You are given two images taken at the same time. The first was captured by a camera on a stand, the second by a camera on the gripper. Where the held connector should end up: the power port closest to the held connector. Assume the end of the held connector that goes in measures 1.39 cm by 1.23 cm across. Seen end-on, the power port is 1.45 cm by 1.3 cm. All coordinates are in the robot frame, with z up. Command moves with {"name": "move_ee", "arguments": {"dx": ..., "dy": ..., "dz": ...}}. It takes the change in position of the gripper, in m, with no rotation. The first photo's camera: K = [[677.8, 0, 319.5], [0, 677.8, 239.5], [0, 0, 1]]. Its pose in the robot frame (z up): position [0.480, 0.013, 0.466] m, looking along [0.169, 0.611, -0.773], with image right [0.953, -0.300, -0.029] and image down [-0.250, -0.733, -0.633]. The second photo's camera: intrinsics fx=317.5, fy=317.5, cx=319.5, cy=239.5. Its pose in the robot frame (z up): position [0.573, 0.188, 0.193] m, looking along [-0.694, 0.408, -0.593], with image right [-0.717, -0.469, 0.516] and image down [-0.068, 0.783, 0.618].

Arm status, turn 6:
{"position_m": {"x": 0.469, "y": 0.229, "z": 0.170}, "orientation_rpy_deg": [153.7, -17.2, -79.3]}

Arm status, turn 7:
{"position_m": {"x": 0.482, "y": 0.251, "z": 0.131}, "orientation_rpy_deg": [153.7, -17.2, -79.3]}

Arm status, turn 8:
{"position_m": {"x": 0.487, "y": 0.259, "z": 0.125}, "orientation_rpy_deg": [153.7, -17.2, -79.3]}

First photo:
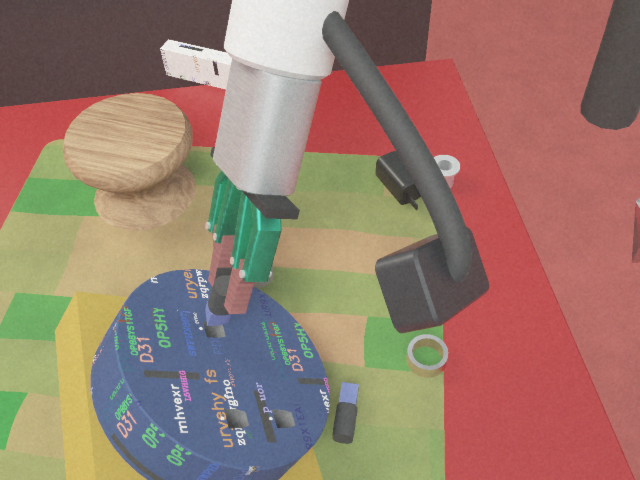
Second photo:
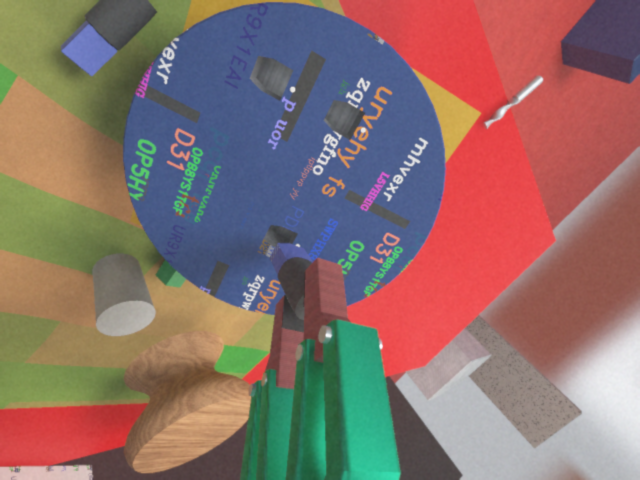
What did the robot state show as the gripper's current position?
{"x": 0.487, "y": 0.259, "z": 0.125}
